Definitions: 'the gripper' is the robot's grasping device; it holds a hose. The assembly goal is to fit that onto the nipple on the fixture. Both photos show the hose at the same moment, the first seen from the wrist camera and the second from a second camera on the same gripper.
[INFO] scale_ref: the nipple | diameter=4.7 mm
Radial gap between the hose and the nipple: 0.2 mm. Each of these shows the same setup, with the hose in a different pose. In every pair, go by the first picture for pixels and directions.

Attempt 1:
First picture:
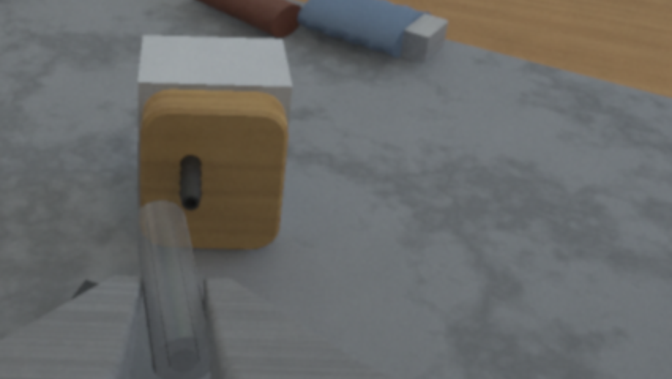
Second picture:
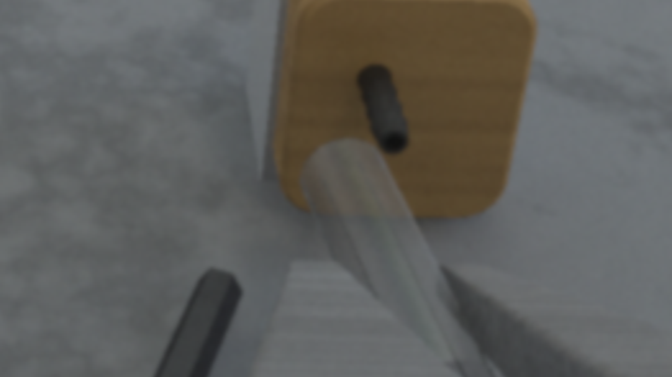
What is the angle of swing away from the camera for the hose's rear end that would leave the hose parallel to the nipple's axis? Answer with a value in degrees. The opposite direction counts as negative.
-0.1

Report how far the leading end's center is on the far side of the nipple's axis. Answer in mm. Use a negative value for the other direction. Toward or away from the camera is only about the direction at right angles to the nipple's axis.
3.9

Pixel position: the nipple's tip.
(190, 203)

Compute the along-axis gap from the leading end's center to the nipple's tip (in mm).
0.9

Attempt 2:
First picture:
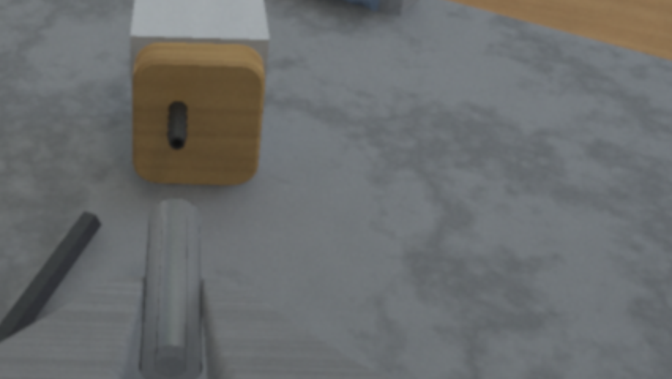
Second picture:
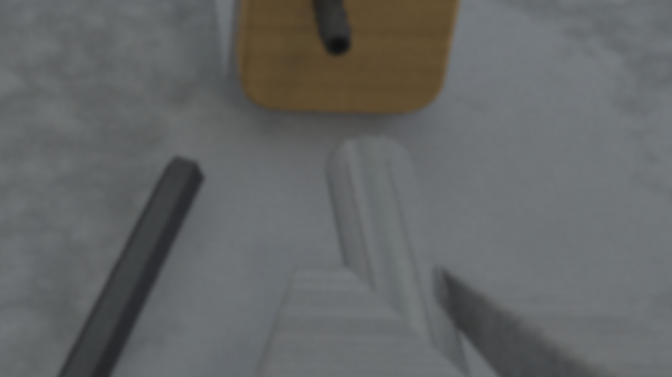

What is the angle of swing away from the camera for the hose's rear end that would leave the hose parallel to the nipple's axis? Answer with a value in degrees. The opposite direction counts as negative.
0.0

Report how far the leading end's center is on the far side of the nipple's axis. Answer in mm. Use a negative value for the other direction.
0.0

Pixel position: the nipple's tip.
(176, 143)

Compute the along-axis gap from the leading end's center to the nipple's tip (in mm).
24.6
